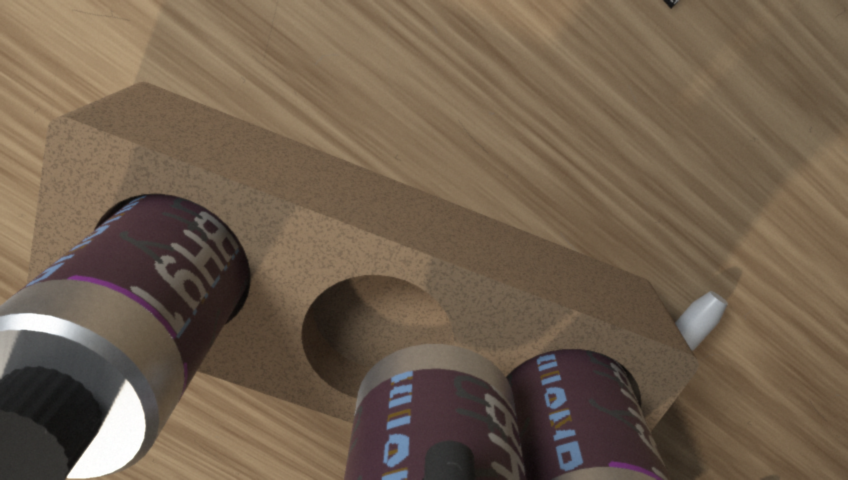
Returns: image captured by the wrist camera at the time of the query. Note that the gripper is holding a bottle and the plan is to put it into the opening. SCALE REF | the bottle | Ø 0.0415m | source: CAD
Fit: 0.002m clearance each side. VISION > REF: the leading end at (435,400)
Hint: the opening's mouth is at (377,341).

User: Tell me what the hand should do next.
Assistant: Tilt the bottle's back end 3 deg nearer to the camera, pivoting on its leading end. Move the bottle 17.8 mm to the left and 2.3 mm nearer to the camera. Then guide it straight in.
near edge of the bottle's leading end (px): (442,345)
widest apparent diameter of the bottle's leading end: 139 px
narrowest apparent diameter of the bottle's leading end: 104 px
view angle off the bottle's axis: 44 deg
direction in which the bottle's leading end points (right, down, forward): [0.03, -0.48, 0.87]
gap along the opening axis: 20.6 mm
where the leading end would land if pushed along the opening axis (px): (436,354)
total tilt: 3 deg
